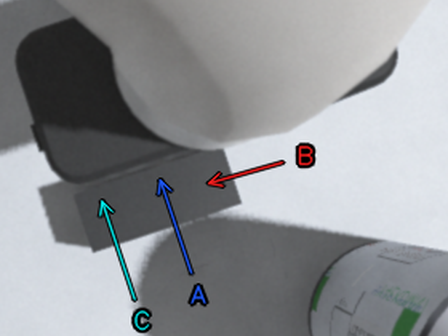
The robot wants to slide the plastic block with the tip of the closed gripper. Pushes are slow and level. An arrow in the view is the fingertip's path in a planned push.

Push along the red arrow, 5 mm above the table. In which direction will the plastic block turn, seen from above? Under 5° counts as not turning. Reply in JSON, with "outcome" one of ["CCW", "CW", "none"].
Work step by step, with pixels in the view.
The push goes from (282, 162) to (208, 183).
In the view, it goes mostly left.
The center of mass is at (155, 198).
The push's line passes through the center of mass.
Pushing left, through the center of mass, slides it with almost no turn.
Answer: {"outcome": "none"}
